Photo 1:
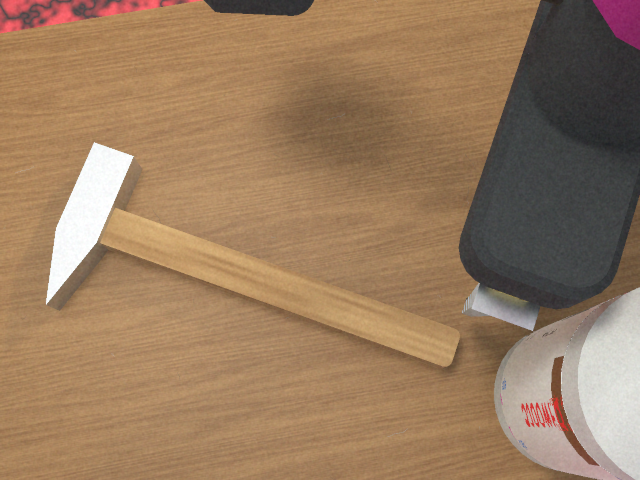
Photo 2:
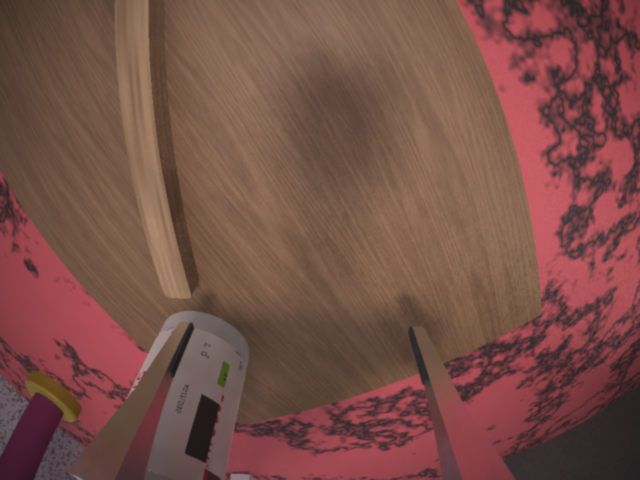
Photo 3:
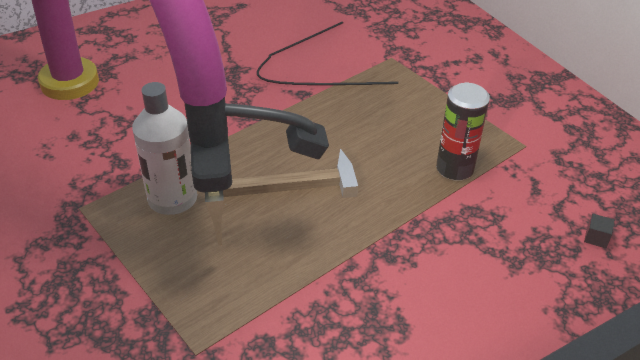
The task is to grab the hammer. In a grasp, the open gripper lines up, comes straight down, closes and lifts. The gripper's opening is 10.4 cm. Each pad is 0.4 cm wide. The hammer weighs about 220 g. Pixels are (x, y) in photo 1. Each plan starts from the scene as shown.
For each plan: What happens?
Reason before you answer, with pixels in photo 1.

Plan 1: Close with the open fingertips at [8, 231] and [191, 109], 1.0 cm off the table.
Way in: clear.
The fingers overlap it by 1.0 cm from their tips.
They meet a corner or a slope.
That's too steep for friction to hold.
Answer: It slips out as the fingers close.

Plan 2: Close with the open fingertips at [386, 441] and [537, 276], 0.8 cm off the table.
Way in: the body of the gripper hits the bottle at [614, 326].
Answer: The body of the gripper hits the bottle on the way in.
